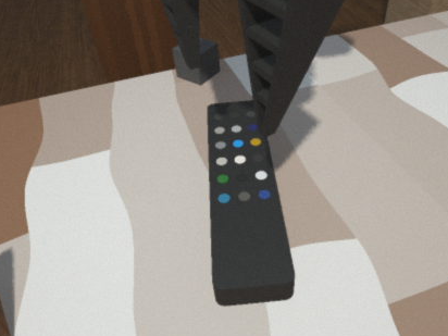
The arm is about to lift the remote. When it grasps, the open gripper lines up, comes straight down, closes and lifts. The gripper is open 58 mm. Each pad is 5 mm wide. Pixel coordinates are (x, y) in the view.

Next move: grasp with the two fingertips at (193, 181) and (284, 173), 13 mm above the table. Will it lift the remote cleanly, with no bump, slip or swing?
Yes
